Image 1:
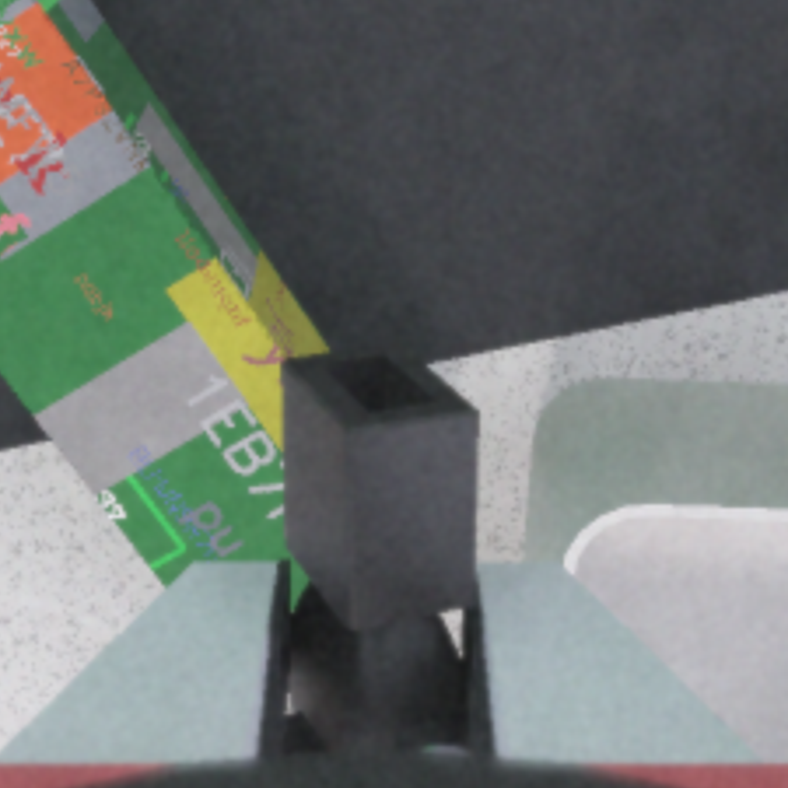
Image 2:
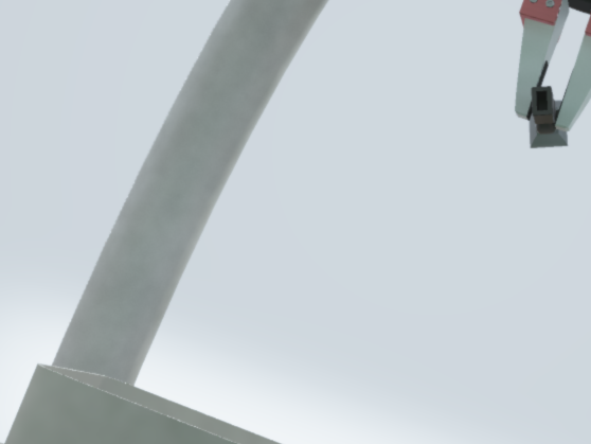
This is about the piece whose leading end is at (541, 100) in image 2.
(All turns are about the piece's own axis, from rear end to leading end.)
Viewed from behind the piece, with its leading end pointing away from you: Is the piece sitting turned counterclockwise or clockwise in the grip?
clockwise
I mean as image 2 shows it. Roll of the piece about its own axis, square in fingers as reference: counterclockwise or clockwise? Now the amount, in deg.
counterclockwise, 21 degrees
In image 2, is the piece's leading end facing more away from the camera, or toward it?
toward
